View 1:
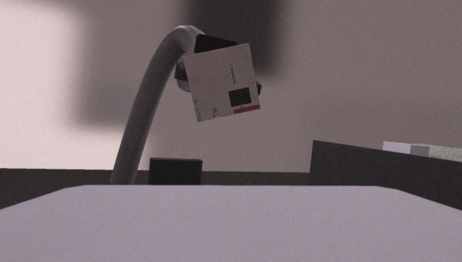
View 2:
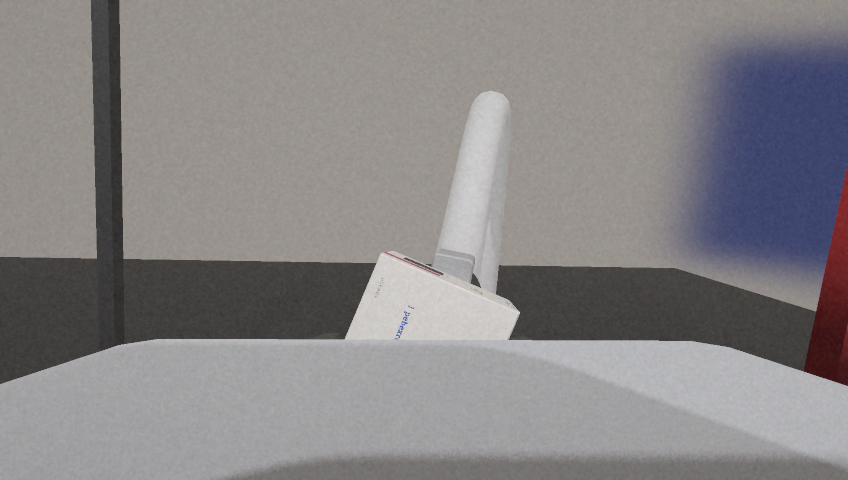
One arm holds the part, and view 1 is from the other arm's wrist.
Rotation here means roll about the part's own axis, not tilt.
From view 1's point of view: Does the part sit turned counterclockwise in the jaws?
Yes
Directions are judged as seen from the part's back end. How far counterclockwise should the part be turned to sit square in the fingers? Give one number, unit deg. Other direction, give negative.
+23
